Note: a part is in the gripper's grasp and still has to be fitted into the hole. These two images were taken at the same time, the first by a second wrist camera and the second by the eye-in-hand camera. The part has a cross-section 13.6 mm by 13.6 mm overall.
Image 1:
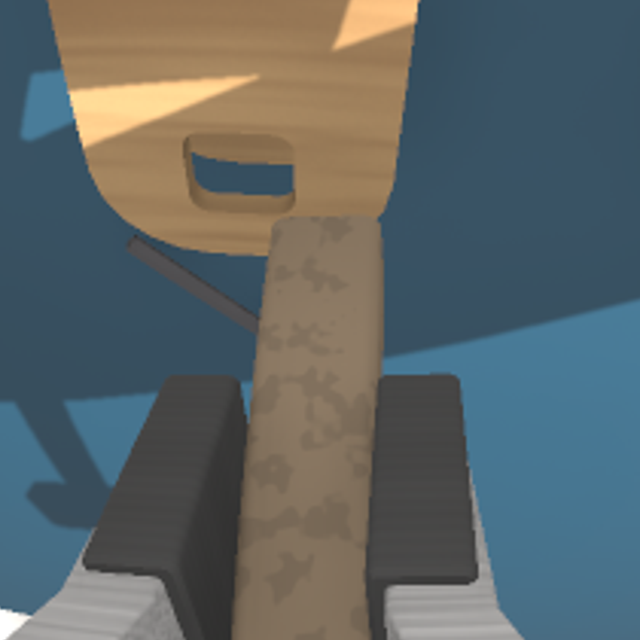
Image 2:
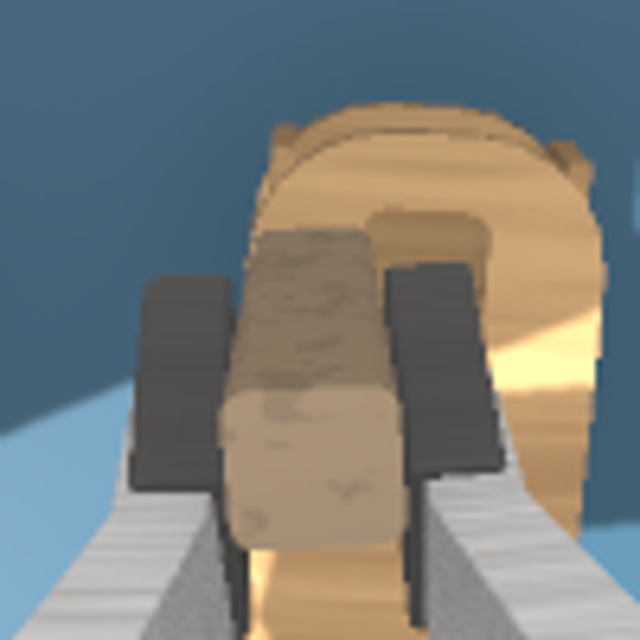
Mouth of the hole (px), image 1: [239, 175]
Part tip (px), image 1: [329, 251]
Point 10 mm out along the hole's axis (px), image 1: [228, 228]
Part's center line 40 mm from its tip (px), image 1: [313, 560]
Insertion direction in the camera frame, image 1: [-0.02, -0.81, 0.59]
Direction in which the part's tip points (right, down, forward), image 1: [-0.02, -0.82, 0.57]
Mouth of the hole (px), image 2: [423, 271]
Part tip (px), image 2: [314, 284]
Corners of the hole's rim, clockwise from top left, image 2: [364, 207], [491, 213], [481, 332], [356, 327]
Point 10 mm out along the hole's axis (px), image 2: [430, 293]
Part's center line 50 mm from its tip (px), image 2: [314, 428]
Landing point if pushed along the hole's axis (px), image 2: [313, 258]
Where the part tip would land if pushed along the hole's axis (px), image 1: [335, 185]

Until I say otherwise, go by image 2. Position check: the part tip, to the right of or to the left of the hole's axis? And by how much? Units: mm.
Left, 13.0 mm

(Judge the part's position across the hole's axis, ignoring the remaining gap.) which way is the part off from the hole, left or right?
left

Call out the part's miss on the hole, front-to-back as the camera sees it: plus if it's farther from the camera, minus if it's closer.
-3.7 mm

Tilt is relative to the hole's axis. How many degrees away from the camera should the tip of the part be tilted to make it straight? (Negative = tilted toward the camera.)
-2°

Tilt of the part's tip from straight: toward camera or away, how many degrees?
Away, 2°

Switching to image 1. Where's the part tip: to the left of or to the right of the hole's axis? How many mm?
Right, 13.5 mm

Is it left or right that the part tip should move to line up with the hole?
Left
